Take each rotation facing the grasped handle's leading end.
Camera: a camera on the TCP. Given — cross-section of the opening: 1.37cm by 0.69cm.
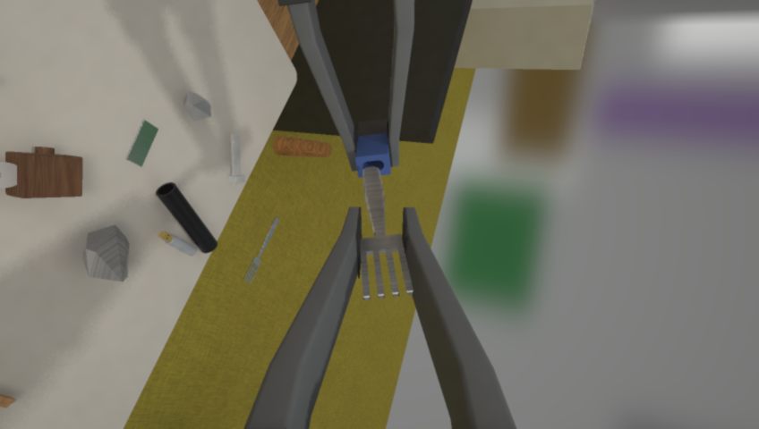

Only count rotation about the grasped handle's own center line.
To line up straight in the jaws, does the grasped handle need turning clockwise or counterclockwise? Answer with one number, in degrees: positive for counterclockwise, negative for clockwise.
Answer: 5
